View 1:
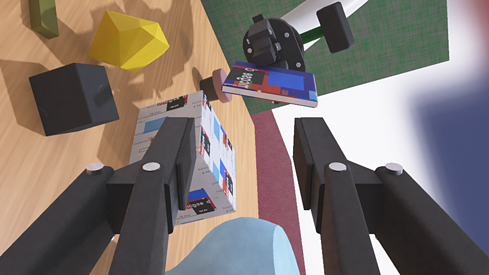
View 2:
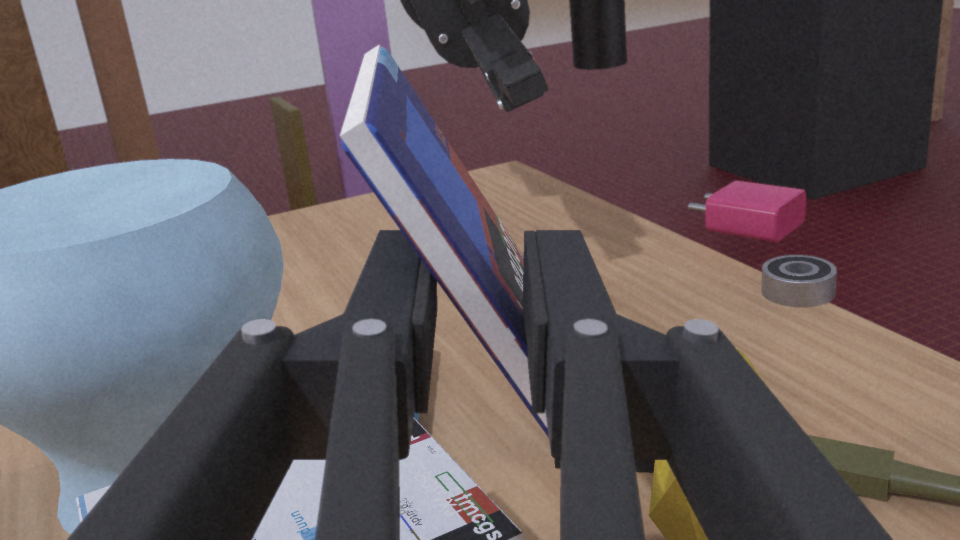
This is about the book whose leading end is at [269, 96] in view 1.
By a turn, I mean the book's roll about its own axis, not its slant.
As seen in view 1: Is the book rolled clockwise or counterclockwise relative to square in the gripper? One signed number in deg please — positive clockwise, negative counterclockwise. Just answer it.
32.0
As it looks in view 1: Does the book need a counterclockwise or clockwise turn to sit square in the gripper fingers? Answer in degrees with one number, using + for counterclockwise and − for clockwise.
32.0
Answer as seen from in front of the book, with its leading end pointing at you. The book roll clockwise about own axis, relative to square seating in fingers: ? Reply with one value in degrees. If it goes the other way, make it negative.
32.0
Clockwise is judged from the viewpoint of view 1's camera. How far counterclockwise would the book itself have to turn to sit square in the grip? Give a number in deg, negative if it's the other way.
32.0
